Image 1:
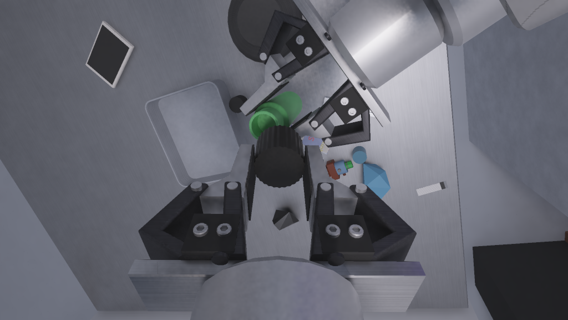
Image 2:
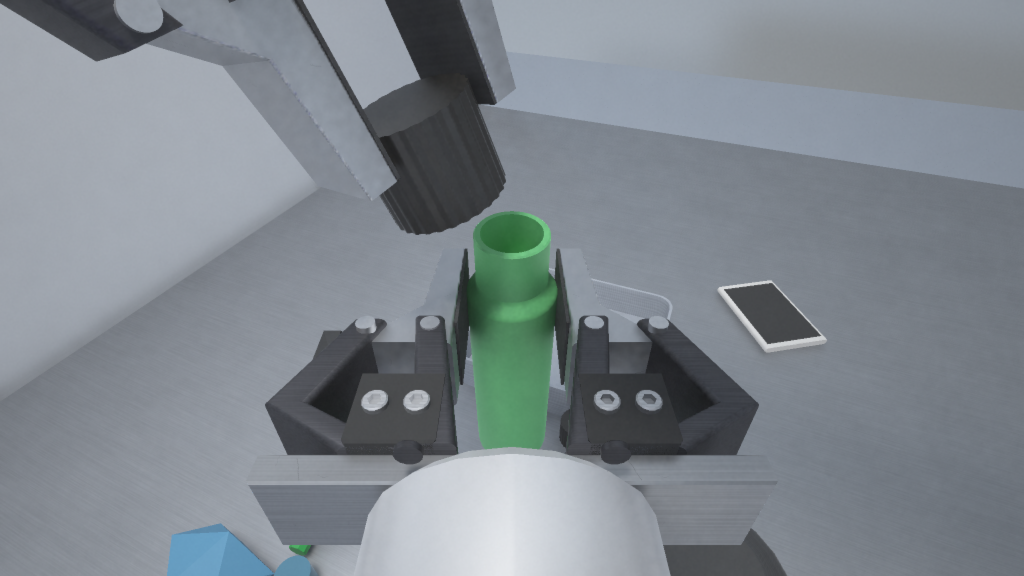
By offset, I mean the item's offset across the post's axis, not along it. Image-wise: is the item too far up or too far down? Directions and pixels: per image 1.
Too far down
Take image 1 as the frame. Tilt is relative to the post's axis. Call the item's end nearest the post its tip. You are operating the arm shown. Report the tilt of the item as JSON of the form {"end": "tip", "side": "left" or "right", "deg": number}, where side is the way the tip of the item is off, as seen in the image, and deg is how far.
{"end": "tip", "side": "left", "deg": 10.5}
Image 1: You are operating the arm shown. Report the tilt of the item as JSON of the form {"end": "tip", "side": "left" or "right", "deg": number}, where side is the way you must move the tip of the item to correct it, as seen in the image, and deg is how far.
{"end": "tip", "side": "right", "deg": 10.5}
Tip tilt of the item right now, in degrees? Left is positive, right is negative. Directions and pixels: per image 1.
+10.5°
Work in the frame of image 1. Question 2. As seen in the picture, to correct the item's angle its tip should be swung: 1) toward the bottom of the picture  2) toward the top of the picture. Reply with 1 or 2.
1
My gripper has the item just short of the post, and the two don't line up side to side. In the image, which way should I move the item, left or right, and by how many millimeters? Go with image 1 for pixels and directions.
Left, 14 mm
